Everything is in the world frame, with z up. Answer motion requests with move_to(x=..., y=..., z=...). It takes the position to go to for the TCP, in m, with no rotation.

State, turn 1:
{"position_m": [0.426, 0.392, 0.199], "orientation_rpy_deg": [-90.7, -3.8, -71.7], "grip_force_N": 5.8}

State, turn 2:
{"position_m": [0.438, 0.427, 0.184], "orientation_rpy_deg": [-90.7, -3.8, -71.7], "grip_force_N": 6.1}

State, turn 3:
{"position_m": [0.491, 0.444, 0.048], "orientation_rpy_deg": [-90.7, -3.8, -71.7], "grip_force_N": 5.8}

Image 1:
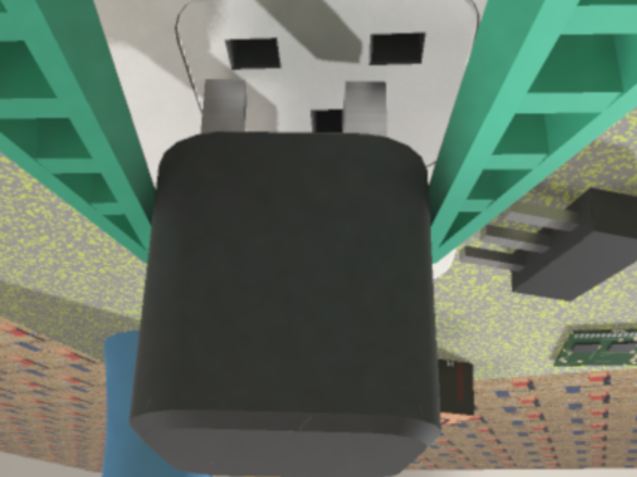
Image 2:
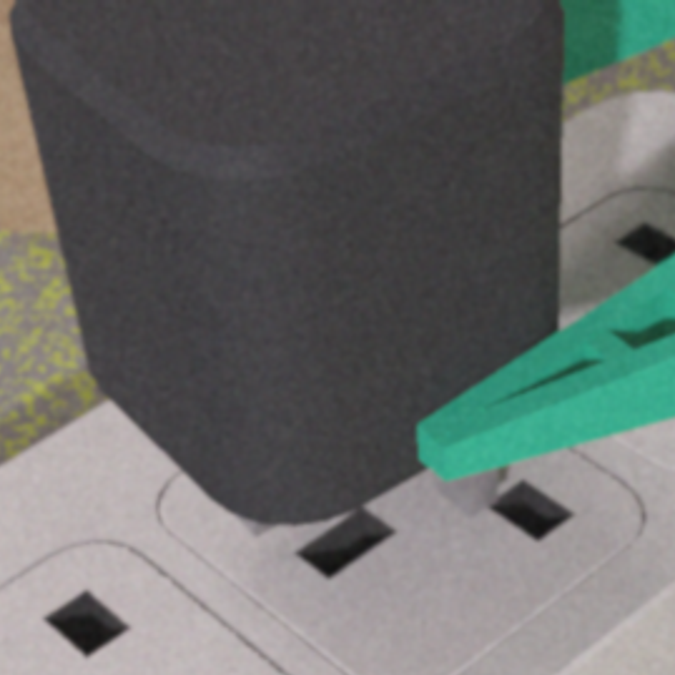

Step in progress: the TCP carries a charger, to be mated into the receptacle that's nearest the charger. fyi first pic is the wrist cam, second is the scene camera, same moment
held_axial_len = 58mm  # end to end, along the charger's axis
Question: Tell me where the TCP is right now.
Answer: [0.491, 0.444, 0.048]
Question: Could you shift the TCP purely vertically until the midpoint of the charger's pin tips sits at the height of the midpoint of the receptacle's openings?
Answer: move_to(x=0.491, y=0.444, z=0.045)
